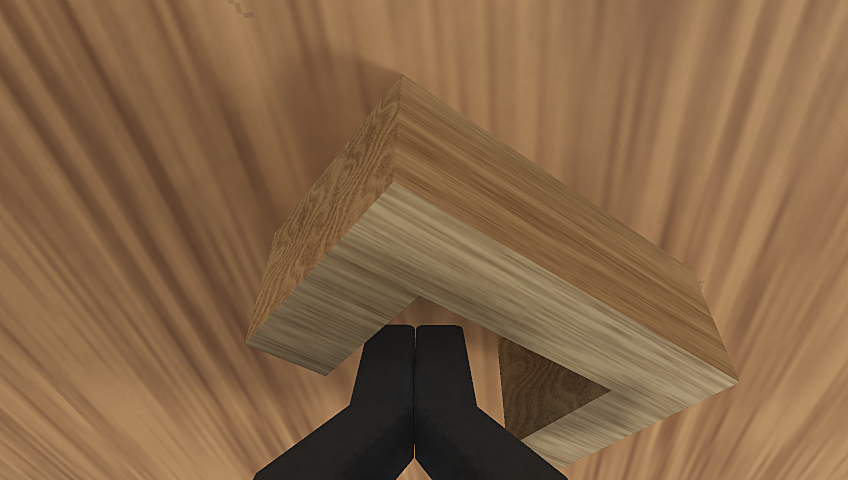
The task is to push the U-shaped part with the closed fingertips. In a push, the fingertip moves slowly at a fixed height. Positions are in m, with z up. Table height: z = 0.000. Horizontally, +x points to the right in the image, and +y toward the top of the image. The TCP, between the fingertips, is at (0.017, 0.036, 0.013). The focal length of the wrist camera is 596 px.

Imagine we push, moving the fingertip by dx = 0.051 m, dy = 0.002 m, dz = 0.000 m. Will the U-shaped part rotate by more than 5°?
Yes.

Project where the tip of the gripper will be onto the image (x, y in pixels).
(663, 355)
